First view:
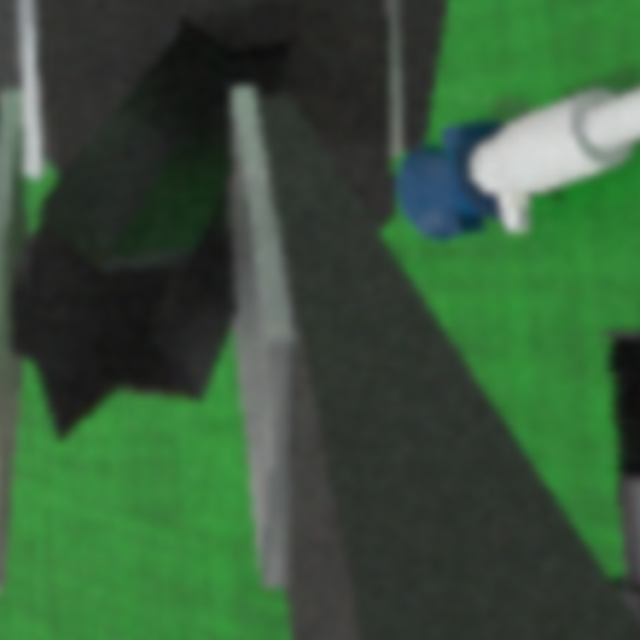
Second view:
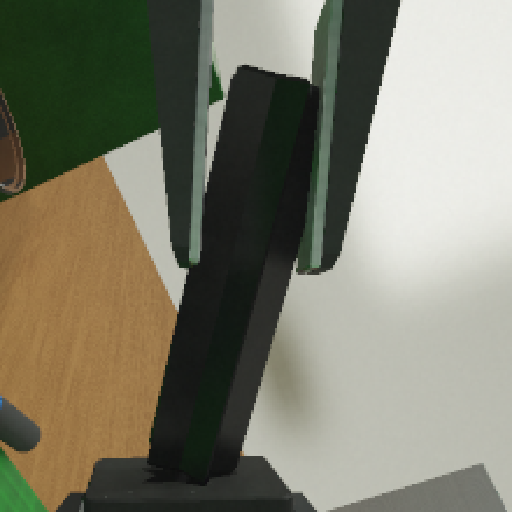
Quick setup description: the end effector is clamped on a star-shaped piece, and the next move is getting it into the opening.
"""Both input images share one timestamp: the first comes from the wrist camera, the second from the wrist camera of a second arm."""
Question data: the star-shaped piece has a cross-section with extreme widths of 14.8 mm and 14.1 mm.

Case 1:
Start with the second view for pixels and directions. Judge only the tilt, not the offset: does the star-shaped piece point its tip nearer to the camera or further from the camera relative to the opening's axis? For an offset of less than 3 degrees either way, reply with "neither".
Further

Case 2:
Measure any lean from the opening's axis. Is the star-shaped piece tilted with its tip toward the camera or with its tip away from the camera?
It's tilted 10° with its tip away from the camera.

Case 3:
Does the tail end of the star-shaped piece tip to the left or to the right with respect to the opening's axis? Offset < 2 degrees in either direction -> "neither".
Right

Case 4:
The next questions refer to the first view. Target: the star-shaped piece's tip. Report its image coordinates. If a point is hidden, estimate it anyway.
(219,109)

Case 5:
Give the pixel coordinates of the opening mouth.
(219,100)

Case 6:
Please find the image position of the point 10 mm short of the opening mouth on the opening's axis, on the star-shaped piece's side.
(233,148)

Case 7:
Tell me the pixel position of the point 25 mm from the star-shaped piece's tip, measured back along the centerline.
(170,189)

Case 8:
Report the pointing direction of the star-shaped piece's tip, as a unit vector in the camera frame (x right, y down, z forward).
[0.19, -0.23, 0.95]

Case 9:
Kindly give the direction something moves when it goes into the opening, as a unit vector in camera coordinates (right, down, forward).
[-0.05, -0.39, 0.92]

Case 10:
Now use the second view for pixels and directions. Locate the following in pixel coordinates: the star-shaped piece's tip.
(186,464)

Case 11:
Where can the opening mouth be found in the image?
(184,474)

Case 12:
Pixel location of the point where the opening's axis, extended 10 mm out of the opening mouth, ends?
(184,410)

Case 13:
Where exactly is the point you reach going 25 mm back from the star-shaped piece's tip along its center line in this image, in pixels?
(226,304)

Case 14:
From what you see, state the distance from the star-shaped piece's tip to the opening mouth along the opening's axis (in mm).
2

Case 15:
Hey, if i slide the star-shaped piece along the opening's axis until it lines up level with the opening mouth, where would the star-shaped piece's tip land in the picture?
(186,474)

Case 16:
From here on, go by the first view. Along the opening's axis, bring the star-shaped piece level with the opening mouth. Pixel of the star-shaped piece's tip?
(217,101)

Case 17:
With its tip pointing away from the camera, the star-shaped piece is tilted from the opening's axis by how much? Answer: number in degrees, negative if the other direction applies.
12

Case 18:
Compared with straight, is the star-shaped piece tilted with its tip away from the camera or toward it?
It's tilted with its tip away from the camera.
